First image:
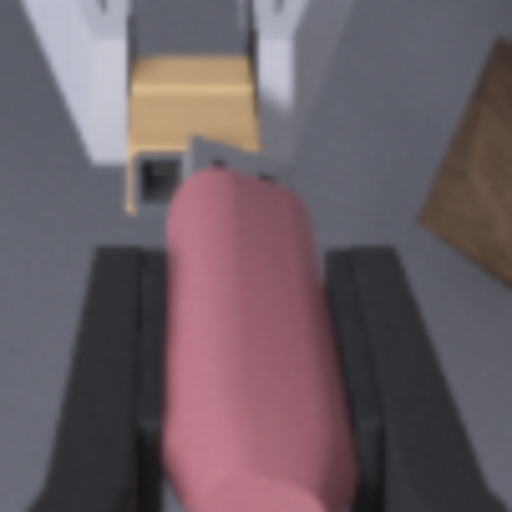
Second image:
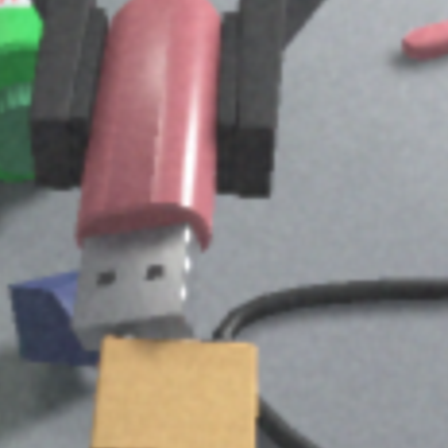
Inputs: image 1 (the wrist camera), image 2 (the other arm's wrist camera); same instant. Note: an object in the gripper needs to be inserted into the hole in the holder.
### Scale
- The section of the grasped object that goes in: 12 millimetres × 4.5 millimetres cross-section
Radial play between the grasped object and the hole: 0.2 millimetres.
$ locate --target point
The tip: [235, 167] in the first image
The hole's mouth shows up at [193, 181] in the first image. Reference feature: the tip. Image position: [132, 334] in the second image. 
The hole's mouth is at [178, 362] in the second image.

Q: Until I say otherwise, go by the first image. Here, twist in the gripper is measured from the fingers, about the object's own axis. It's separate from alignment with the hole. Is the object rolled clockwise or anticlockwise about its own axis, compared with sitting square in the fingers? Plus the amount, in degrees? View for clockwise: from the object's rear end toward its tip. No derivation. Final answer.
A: clockwise, 17 deg
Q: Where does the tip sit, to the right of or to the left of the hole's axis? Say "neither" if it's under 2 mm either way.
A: right
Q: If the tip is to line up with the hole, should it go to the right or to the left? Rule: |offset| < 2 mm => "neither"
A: left
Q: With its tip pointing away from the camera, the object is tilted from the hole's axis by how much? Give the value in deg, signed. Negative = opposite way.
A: 3
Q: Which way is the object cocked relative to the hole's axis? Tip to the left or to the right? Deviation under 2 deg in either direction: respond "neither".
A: neither
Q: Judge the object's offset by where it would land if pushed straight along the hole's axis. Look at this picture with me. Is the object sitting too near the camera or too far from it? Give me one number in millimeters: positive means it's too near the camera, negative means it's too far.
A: +2.2 mm
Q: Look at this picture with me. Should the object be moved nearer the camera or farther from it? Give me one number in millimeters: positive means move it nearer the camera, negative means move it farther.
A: -2.2 mm
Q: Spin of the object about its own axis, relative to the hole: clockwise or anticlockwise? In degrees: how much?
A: clockwise, 17 deg
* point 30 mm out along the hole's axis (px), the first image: [198, 365]
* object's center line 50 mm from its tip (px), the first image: [262, 491]
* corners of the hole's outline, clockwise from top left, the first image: [139, 160], [248, 160], [248, 203], [139, 202]
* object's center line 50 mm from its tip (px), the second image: [166, 17]
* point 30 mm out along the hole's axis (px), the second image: [191, 158]
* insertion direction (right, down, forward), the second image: [-0.01, 0.71, -0.71]
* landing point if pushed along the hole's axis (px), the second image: [131, 345]
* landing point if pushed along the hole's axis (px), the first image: [235, 160]
